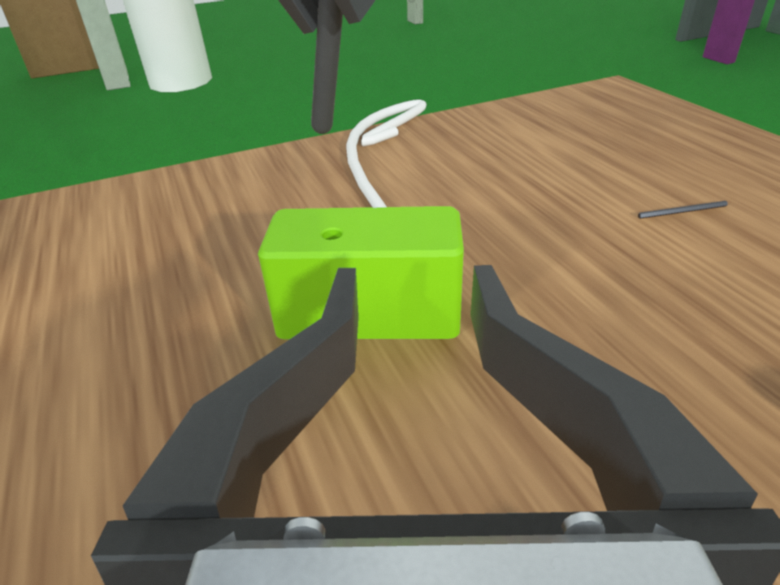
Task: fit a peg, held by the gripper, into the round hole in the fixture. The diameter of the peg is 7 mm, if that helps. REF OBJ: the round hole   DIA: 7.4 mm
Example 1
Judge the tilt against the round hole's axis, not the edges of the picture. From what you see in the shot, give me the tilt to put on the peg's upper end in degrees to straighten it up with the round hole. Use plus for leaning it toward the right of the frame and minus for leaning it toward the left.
-10°
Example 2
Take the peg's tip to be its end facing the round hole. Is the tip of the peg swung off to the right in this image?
No.
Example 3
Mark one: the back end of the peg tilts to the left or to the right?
right
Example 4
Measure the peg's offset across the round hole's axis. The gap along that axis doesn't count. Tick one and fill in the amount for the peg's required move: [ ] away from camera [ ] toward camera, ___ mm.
Toward camera, 2.8 mm
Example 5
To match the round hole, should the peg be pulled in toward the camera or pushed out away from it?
Pulled in
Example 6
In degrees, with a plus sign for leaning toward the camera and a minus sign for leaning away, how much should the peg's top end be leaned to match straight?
-10°
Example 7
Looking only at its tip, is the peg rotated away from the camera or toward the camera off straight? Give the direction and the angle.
Away from the camera, 10°
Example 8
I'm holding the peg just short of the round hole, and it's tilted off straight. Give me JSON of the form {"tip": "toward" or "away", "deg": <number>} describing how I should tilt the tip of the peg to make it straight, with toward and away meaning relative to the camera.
{"tip": "toward", "deg": 10}
